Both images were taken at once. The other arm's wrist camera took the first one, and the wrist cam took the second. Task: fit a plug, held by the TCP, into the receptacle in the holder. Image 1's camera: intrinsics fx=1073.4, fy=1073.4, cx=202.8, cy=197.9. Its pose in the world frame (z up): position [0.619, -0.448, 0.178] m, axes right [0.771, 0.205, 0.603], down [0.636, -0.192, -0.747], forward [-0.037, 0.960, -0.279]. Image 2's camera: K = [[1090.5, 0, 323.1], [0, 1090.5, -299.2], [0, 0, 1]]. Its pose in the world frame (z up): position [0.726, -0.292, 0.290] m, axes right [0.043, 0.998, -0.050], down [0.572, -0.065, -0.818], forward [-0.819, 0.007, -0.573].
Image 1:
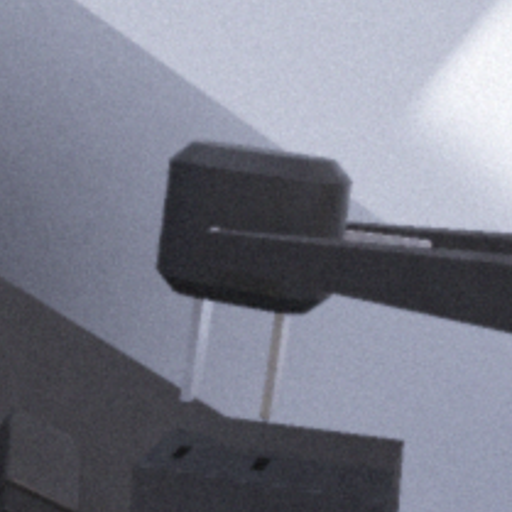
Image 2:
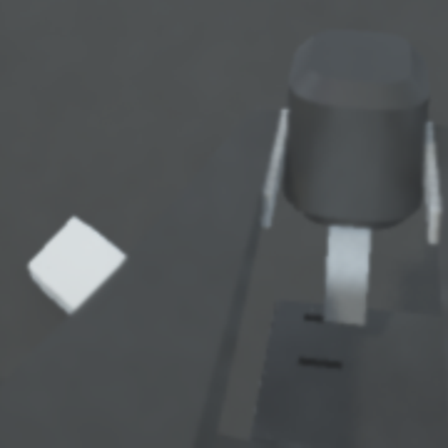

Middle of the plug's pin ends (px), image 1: (228, 407)
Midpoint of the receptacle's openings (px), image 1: (220, 458)
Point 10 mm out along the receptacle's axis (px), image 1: (224, 394)
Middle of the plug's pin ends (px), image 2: (345, 297)
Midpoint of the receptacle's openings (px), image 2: (322, 340)
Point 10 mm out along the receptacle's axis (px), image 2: (326, 278)
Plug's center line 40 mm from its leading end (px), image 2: (360, 56)
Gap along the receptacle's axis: 0.72 cm
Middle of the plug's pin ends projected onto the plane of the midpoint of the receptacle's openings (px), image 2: (342, 342)
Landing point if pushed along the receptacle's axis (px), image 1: (225, 452)

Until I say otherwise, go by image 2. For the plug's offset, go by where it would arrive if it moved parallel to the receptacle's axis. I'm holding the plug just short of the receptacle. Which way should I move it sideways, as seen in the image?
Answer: Left.

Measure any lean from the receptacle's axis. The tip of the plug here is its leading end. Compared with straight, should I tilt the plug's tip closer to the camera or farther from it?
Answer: Closer to the camera.

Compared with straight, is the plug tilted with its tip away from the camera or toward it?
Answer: It's tilted with its tip away from the camera.

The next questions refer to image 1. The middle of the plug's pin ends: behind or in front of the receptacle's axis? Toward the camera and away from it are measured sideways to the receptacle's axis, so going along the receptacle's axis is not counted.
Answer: Behind
